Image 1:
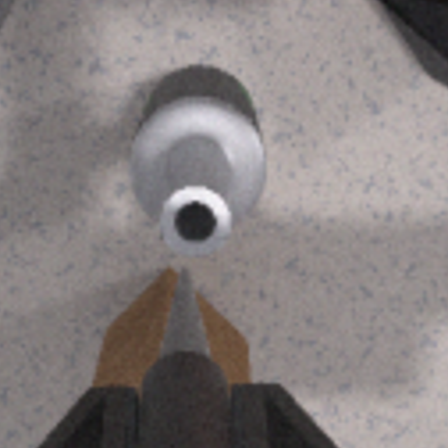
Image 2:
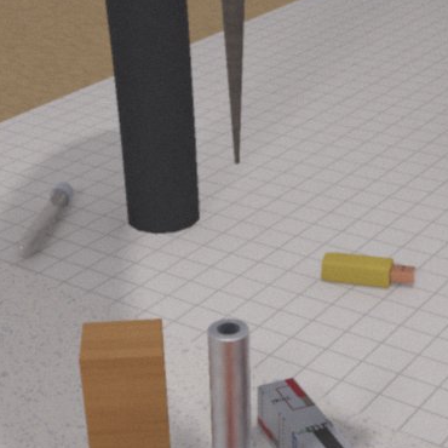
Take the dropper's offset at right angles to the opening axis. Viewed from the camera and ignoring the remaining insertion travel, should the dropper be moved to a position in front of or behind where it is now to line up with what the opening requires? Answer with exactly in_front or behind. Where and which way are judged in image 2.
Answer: behind
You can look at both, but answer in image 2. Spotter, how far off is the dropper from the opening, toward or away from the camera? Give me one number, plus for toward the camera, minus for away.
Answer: +2 mm
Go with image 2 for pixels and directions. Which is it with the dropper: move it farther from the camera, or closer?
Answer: Move it farther from the camera, 2 mm.
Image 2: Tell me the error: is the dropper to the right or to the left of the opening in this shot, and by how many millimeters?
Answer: To the right, 3 millimeters
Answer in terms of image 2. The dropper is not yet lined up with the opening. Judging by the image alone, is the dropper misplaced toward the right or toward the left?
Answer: Toward the right
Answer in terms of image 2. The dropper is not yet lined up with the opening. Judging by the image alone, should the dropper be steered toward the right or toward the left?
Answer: Toward the left
